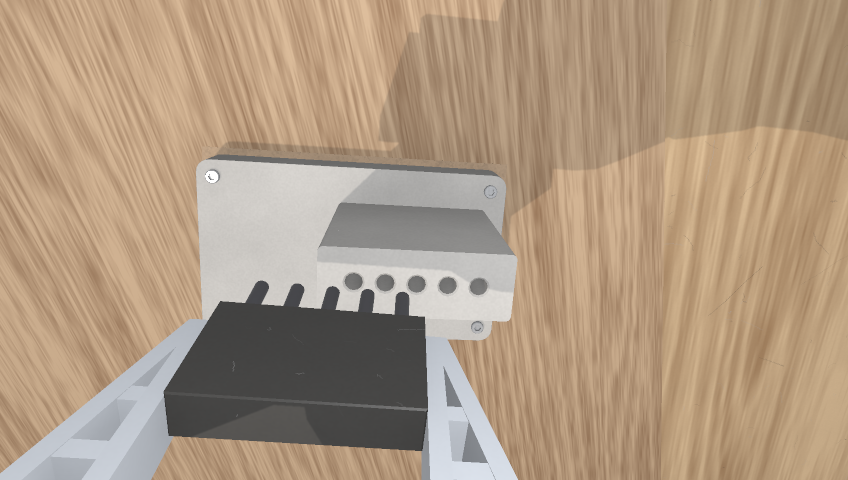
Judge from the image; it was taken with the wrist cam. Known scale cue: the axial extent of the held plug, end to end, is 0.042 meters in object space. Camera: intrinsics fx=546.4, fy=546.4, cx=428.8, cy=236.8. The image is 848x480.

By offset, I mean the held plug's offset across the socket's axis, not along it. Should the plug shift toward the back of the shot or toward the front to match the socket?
Toward the back
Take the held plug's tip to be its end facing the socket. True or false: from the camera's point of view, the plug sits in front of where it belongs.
True
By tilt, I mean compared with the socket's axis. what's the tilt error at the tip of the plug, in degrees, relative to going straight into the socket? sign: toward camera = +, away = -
+9°
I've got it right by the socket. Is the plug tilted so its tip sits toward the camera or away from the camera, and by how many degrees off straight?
Tip toward the camera, 9°
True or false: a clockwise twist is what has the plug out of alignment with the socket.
True
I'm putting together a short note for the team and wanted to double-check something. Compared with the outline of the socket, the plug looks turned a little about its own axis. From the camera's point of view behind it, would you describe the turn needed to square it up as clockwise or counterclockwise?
Counterclockwise
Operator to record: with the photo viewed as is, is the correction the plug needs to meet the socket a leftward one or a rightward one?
Rightward
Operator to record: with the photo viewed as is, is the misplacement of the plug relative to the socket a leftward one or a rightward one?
Leftward
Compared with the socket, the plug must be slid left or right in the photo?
Right
